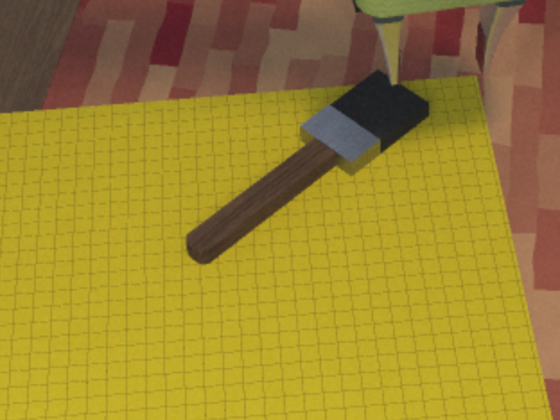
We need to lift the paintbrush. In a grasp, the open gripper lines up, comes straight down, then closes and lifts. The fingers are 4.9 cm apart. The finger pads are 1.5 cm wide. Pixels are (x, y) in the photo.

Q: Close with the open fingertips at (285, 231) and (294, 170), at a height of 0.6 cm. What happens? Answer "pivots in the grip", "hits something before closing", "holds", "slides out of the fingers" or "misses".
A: hits something before closing
